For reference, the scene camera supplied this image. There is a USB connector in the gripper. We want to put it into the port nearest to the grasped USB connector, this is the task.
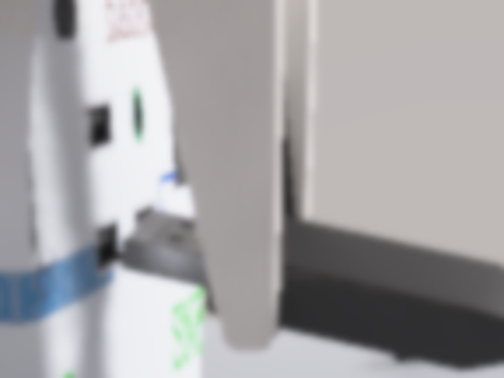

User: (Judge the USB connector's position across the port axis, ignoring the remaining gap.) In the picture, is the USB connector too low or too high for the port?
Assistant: It's too high in the picture.
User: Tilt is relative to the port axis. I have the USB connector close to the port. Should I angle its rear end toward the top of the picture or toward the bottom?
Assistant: Top
